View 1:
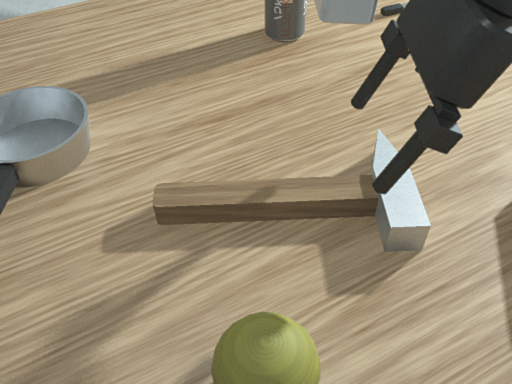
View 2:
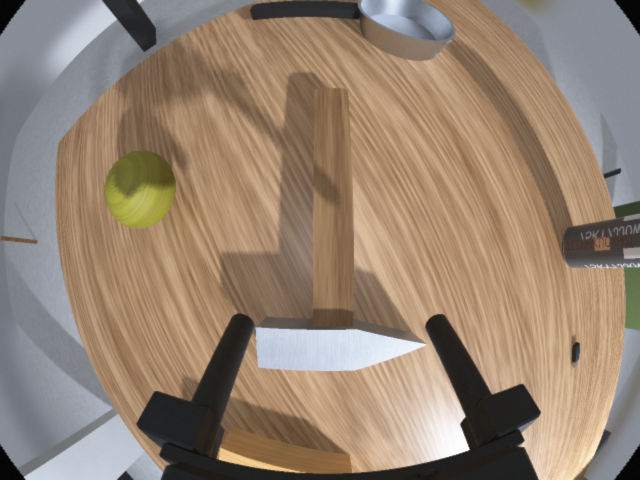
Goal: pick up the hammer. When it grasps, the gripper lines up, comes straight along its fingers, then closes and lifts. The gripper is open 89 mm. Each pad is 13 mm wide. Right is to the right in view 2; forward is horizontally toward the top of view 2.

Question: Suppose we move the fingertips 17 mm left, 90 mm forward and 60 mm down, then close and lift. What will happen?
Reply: It swings in the fingers, since they grip too far from its center of mass.

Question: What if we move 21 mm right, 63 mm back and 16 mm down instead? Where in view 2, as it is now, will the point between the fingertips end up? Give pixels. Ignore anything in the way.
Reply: (369, 406)

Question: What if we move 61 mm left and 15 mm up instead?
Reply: (213, 328)

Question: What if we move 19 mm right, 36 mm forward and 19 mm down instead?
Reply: (371, 255)

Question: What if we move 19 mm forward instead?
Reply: (342, 288)
